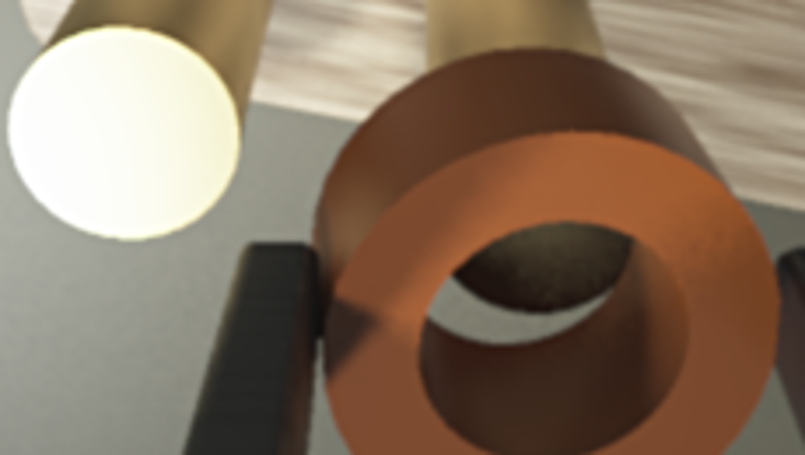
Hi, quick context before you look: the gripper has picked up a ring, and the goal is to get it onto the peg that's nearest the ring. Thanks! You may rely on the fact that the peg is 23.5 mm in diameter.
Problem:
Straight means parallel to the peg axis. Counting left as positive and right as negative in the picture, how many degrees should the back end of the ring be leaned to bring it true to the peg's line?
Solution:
7°

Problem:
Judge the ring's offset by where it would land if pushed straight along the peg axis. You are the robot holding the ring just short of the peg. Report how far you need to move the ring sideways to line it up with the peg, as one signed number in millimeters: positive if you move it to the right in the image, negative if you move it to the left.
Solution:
+2.7 mm

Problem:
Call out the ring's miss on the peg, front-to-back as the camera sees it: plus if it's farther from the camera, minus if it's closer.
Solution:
-1.0 mm

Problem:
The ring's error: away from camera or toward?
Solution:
Toward the camera.
